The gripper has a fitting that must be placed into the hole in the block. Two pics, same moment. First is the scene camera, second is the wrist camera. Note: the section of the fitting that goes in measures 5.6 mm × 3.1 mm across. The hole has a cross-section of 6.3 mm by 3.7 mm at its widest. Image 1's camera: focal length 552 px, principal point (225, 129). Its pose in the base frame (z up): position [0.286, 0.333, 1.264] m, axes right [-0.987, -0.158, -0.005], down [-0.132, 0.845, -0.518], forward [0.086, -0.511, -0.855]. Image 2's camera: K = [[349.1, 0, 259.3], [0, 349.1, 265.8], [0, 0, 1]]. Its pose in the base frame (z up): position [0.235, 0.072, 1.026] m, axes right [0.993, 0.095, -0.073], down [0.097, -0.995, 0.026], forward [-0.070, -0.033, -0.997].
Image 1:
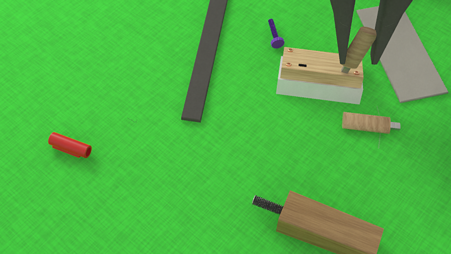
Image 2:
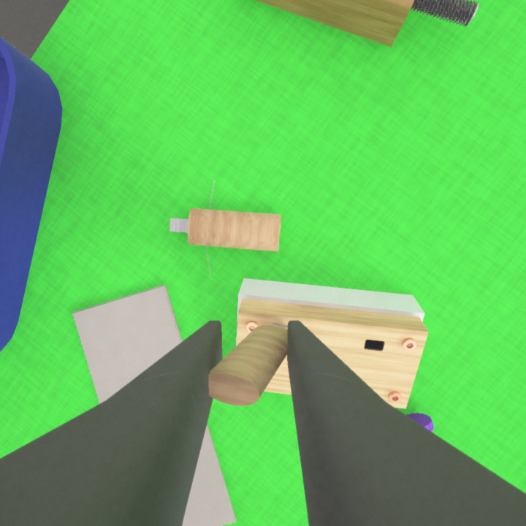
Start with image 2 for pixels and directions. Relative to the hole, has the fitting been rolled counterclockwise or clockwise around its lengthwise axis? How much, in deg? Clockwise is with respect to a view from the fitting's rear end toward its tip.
counterclockwise, 4°
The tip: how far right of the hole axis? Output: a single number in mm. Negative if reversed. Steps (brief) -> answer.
Tip at (280, 328), hole at (374, 345)
Gap along the axis ≈ 1.0 mm
Pushed straight in, it lands at (280, 326)
Its miss has a component of 90.6 px left
Scale that way ≈ 2.81 px/mm
Offset = 90.6 / 2.81 = 32.2 mm
Final answer: -32.2
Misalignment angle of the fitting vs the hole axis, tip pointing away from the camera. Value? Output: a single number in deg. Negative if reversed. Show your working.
Tip at (280, 328)
30 mm back along its center line: (251, 362)
If it were straight, that would be at (275, 386)
The difference has a component of 22.3 px toward the camera
At about 2.95 px/mm, that's 22.3 / 2.95 = 7.6 mm
Its rear end leans asin(7.6 / 30) = 15° that way, so its tip points away from the camera
Final answer: 15
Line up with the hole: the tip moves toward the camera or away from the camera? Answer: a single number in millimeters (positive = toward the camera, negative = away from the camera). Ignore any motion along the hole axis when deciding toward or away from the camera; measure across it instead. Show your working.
Image 2: tip at (280, 328), hole at (374, 345)
Image 1: tip at (344, 71), hole at (302, 65)
Let g be the gap along the axis, d the offset away from image 2's camera, and s the offset to the right in image 2
s ≈ -32.2 mm
In image 2 it looks -13.9 mm out along the axis: 0.59 g + 0.79 d + 0.16 s = -13.9
In image 1 it looks -0.2 mm out along the axis: 0.86 g + 0.49 d - 0.15 s = -0.2
Solving: g = 0.8 mm, d = -11.7 mm
Final answer: -11.7
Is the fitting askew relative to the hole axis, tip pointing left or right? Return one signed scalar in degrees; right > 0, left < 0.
10
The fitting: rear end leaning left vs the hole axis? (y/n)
yes
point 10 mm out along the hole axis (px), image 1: (304, 54)
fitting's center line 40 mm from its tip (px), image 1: (366, 36)
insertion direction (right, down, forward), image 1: [-0.05, 0.79, 0.62]
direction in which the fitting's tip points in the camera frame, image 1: [-0.25, 0.60, 0.76]
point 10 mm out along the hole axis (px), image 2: (380, 362)
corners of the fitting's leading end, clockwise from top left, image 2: (273, 322), (288, 325), (287, 333), (272, 330)
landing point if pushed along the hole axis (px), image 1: (344, 72)
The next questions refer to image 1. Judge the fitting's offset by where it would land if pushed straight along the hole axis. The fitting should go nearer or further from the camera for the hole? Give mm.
Further, 0.7 mm.
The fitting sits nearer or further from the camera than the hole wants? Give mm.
Nearer, 0.7 mm.
